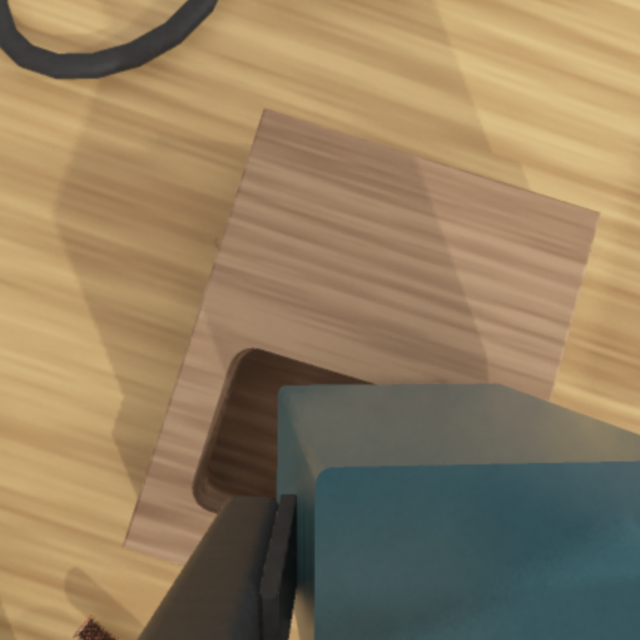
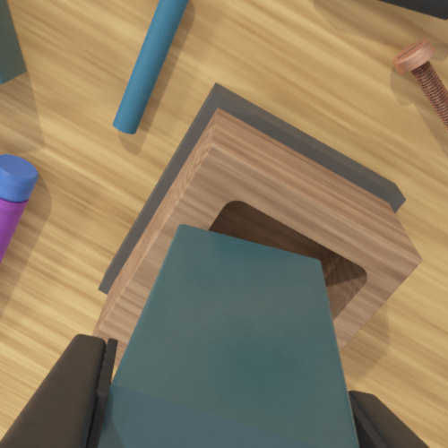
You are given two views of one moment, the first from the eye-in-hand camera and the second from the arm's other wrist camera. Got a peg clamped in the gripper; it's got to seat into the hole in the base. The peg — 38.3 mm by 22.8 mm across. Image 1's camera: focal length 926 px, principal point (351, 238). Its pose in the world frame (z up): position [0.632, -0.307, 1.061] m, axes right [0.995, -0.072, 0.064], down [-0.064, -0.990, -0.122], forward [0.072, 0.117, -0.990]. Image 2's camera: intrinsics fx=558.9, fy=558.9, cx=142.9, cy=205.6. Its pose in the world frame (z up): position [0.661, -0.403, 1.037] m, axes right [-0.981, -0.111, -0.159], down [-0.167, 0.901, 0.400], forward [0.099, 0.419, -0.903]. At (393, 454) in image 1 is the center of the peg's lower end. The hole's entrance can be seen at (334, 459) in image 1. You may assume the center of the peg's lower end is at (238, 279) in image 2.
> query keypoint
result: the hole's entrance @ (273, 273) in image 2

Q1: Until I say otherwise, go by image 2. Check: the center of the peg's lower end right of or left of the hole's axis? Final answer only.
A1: Left

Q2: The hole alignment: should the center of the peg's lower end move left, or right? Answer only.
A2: Right

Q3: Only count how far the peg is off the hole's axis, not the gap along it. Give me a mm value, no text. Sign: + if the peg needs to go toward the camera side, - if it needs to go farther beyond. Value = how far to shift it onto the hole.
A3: -1.5

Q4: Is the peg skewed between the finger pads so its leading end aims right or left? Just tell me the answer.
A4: Right

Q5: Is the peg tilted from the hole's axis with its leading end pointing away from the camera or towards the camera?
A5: Away

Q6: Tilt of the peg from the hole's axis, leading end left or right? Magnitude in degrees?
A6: Right, 2°

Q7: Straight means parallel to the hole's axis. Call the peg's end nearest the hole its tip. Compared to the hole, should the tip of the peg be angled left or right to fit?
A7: Left.

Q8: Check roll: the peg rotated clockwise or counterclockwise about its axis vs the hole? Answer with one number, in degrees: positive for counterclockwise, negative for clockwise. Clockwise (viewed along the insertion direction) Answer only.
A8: 17

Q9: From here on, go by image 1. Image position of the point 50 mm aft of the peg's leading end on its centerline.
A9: (471, 534)

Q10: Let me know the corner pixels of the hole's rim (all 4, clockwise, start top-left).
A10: (236, 341), (480, 415), (434, 579), (185, 504)

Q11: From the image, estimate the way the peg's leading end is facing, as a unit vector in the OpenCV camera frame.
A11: [-0.13, 0.05, 0.99]

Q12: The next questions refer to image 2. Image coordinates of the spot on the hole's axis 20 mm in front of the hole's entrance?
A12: (277, 315)

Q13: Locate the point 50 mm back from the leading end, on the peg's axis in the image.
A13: (224, 398)

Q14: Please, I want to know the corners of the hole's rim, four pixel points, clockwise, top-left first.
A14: (231, 194), (374, 273), (312, 345), (179, 273)

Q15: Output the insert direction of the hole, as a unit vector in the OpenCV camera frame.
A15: [0.16, -0.40, 0.90]

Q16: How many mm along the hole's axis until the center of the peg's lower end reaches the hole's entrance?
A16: 5.1 mm

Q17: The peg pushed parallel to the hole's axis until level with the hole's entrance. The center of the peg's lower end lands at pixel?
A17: (238, 269)

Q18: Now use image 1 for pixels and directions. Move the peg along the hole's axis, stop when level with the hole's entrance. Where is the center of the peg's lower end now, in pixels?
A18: (390, 450)

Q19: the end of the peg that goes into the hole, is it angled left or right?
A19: left

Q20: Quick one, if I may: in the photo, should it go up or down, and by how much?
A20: Down, 1.4 mm

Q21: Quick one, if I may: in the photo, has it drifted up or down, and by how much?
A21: Up, 1.4 mm

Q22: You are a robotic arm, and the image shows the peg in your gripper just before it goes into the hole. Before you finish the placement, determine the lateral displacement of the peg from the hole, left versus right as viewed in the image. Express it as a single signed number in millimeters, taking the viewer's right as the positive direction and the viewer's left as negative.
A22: +9.5 mm

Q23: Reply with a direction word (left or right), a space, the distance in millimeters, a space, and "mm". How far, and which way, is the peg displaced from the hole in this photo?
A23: right 9.5 mm
